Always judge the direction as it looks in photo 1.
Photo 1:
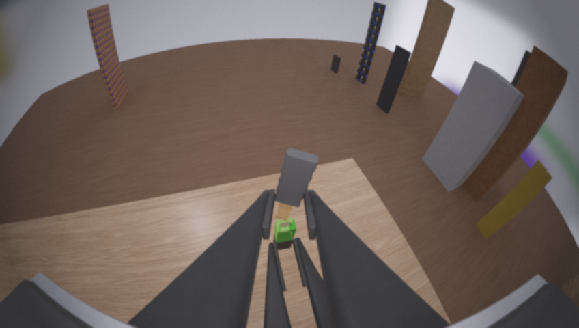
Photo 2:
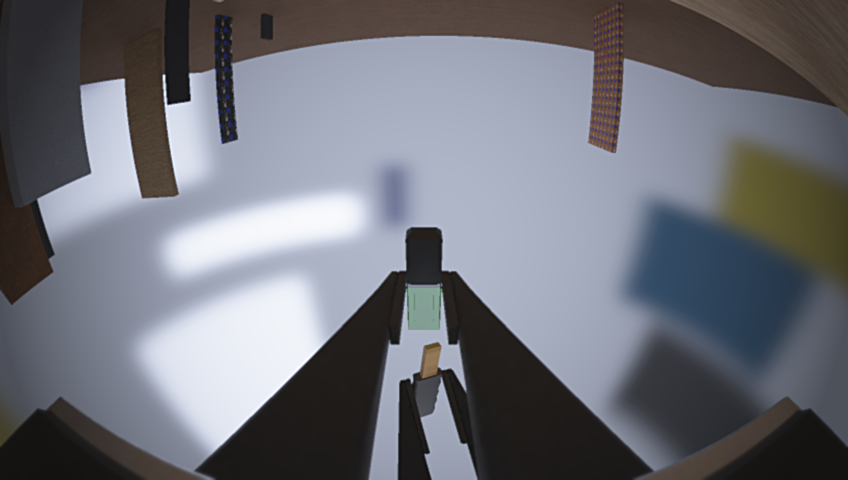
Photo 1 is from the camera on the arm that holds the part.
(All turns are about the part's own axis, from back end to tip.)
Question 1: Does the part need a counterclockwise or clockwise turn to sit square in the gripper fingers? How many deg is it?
12° counterclockwise
